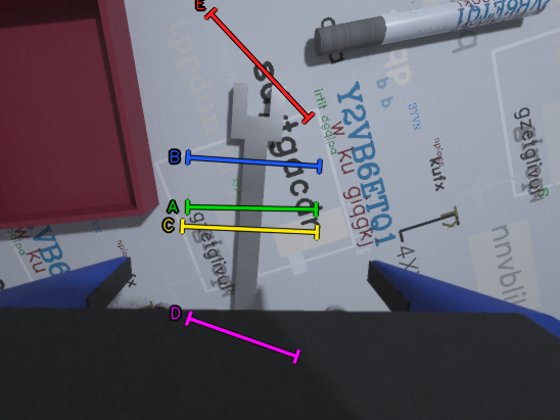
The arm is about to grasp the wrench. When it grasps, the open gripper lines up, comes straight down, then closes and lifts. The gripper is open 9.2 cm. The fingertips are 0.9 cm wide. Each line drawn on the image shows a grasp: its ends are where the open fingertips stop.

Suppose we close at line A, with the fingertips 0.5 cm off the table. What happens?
It's held firmly, and lifts cleanly.
